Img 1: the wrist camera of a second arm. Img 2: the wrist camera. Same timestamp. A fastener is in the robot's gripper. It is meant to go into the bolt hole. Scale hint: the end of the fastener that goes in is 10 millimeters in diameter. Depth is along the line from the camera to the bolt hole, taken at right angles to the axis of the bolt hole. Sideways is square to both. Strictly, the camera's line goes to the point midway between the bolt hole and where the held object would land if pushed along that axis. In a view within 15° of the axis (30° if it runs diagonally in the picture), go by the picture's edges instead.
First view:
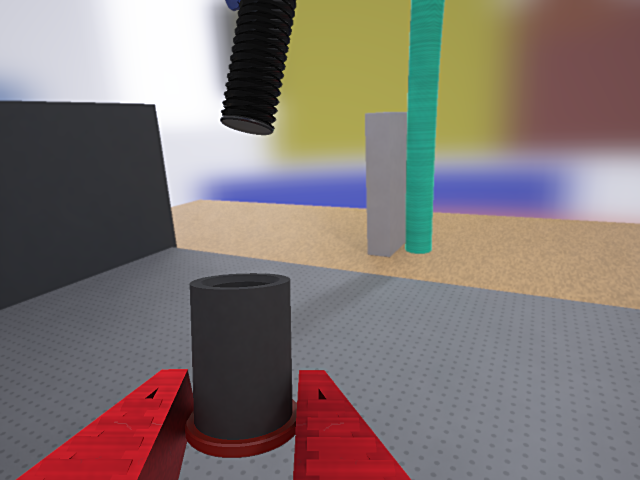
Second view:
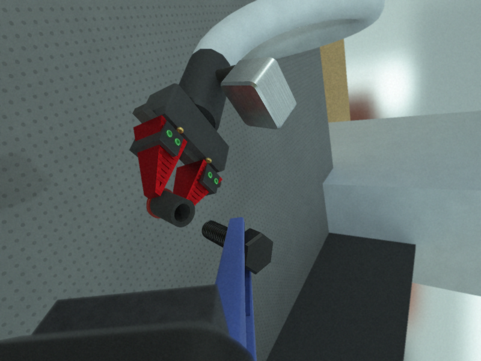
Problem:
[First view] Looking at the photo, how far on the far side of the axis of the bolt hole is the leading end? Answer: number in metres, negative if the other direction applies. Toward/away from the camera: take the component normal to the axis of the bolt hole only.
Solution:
0.0019
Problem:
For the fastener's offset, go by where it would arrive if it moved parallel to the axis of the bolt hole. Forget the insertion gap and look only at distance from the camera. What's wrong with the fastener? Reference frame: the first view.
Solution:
Too far from the camera.
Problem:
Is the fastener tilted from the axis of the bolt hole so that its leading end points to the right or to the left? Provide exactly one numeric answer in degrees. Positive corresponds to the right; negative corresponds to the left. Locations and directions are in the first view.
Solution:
-11.1
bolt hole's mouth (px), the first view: (240, 280)
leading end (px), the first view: (246, 127)
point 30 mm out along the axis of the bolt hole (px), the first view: (236, 108)
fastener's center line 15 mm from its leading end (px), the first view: (261, 44)
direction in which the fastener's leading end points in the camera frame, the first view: [-0.17, 0.98, 0.01]
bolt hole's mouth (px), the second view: (183, 213)
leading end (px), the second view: (209, 229)
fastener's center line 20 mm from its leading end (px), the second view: (230, 239)
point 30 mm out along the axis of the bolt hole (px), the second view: (216, 228)
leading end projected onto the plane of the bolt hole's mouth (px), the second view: (180, 215)
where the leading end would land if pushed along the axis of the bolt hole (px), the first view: (250, 278)
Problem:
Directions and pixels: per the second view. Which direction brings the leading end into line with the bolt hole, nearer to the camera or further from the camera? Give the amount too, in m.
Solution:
0.0017 m further
